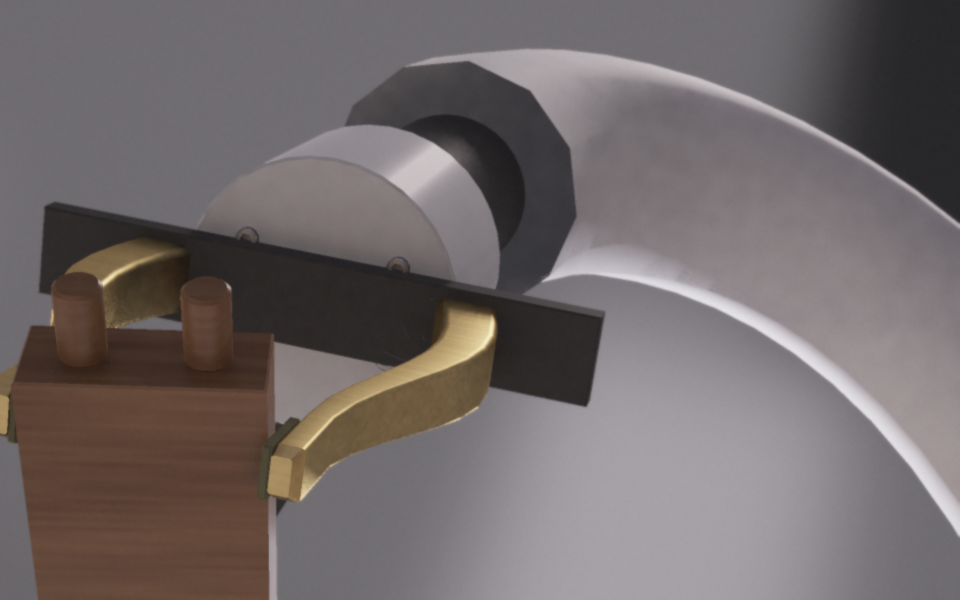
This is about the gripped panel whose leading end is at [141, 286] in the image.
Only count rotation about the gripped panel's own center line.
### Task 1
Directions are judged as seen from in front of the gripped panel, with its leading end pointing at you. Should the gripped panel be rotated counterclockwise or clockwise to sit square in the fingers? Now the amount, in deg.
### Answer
Clockwise, 16°
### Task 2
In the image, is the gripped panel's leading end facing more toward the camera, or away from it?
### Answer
Toward
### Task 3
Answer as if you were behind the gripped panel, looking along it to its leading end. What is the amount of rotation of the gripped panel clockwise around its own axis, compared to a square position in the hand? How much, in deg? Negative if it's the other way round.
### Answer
+16
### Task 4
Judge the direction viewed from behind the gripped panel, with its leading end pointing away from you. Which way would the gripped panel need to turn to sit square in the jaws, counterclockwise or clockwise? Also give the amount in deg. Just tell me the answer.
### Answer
Counterclockwise, 16°
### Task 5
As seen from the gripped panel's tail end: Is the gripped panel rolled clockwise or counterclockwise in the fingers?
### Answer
Clockwise
